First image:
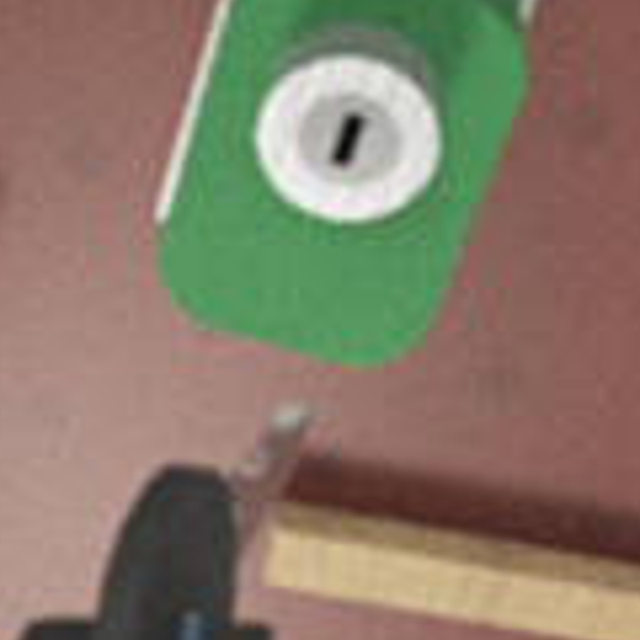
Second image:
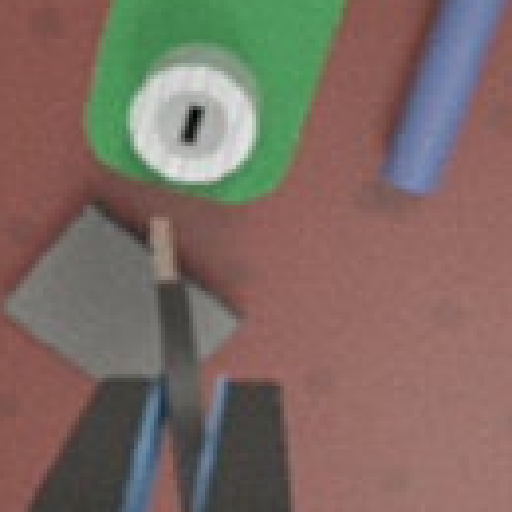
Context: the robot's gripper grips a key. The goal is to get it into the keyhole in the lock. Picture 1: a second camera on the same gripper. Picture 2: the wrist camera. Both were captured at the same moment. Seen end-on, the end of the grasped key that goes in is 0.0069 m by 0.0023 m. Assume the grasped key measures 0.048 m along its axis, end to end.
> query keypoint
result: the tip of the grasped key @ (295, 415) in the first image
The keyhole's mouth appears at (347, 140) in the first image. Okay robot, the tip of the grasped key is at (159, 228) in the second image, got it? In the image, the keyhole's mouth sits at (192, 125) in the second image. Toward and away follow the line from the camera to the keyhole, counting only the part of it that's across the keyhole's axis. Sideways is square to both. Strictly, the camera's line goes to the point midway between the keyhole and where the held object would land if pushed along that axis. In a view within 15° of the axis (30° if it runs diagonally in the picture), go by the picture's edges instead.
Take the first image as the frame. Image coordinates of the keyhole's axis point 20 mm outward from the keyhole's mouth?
(336, 218)

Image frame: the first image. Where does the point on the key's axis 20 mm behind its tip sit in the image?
(230, 524)

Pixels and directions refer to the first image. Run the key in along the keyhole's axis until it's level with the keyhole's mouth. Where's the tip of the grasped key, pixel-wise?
(331, 182)

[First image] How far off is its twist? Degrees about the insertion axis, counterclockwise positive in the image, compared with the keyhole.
+17.3

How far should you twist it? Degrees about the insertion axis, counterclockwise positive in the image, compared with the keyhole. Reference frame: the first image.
-17.3

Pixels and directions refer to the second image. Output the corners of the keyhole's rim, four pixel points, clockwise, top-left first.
(189, 103), (205, 108), (194, 146), (179, 141)

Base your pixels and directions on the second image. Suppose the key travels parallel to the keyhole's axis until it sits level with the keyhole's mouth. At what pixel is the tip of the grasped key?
(202, 93)

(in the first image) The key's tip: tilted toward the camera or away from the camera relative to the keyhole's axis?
Away

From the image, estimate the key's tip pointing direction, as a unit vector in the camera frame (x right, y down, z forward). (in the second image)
[-0.22, -0.60, 0.77]

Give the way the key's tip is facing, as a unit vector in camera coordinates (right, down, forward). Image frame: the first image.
[0.22, -0.55, 0.80]

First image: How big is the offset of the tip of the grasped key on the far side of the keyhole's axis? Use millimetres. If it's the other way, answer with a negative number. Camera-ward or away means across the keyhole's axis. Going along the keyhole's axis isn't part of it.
+5.9

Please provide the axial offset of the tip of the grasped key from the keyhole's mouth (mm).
50.0 mm

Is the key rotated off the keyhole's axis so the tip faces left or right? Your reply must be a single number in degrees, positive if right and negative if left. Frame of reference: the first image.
+12.2

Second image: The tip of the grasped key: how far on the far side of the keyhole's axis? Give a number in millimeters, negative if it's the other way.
-6.0

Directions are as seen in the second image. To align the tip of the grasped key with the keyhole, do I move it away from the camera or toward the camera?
Away
